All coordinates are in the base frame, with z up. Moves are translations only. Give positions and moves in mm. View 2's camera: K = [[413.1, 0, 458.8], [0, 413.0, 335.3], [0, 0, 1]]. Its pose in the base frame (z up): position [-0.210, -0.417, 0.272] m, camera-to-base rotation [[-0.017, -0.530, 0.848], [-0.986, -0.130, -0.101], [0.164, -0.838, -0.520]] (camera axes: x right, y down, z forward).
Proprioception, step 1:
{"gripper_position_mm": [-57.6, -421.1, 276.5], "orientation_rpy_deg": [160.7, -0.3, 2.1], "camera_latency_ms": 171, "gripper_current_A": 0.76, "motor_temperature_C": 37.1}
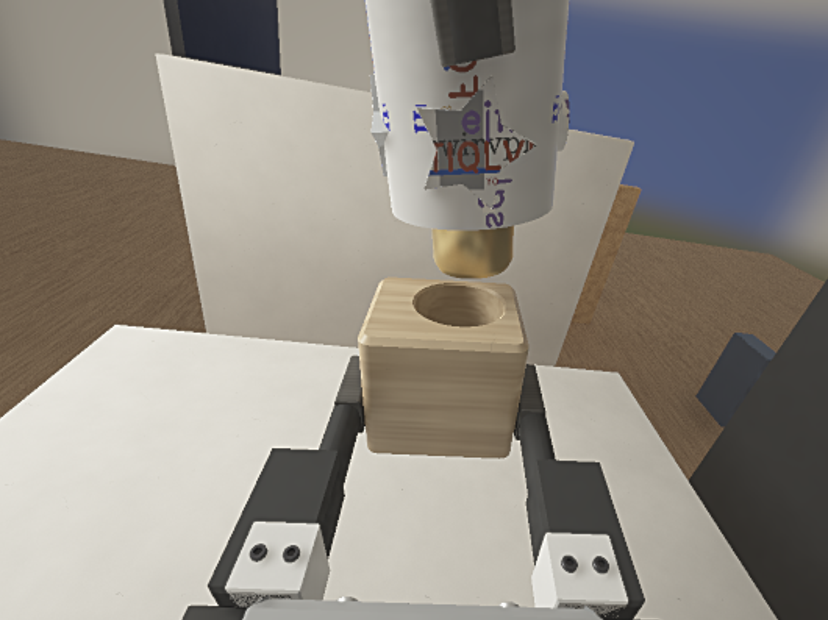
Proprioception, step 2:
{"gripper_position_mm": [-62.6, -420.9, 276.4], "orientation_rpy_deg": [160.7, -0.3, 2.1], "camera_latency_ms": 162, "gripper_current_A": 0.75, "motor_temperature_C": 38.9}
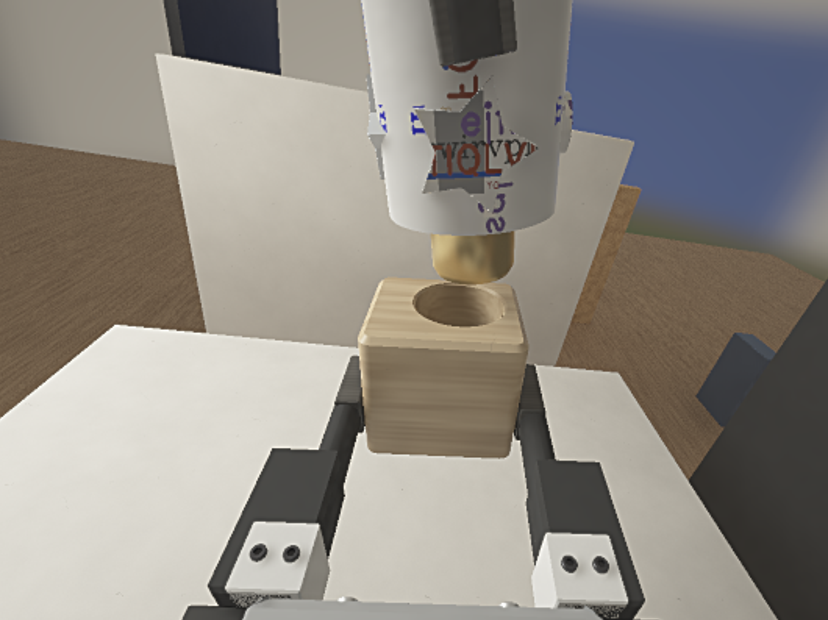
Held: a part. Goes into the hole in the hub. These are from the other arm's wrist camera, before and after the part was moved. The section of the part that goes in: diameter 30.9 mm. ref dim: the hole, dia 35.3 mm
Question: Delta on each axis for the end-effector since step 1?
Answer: [-5.0, 0.2, -0.1]
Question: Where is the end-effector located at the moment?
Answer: [-62.6, -420.9, 276.4]
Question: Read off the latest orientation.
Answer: [160.7, -0.3, 2.1]
